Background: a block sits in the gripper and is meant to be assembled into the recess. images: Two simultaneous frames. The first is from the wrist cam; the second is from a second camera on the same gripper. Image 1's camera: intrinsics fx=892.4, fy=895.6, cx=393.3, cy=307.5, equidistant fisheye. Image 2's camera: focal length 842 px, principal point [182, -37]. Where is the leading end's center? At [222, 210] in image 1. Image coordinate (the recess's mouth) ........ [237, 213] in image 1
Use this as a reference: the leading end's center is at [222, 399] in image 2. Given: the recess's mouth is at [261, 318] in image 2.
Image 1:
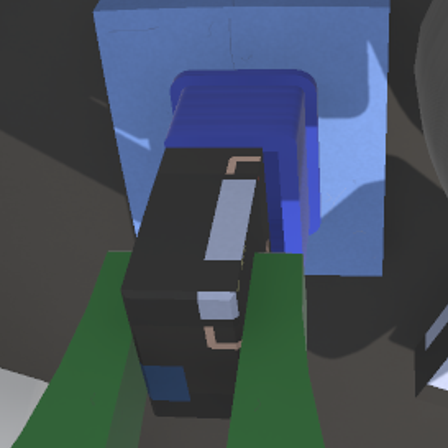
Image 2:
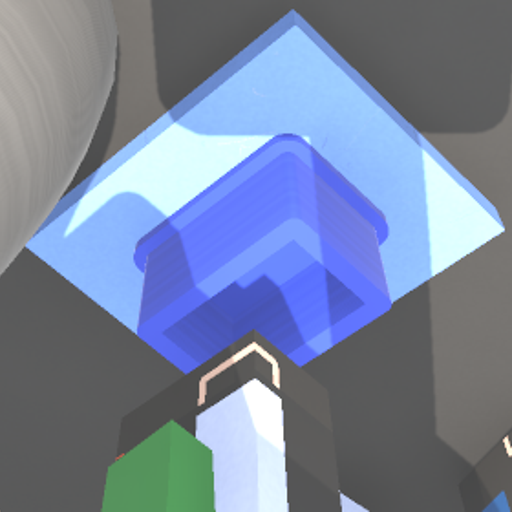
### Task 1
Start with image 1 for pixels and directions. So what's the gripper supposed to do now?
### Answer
Move the block 2.4 mm to the right and 7.3 mm further from the camera. Then slide it straight in.
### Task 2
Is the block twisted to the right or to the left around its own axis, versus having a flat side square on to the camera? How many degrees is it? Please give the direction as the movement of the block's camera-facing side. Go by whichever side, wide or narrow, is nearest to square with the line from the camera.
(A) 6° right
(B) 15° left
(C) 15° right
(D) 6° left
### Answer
B
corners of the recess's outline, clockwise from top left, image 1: [183, 151], [278, 151], [286, 270], [201, 269]
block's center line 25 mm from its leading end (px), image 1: [195, 335]
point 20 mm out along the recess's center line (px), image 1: [219, 302]
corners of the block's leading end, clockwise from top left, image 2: [129, 414], [253, 330], [319, 385], [194, 463]
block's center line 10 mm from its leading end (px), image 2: [221, 471]
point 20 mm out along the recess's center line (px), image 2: [266, 452]
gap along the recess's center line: 8.5 mm
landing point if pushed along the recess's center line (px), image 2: [223, 347]
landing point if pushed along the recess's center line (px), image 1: [230, 175]
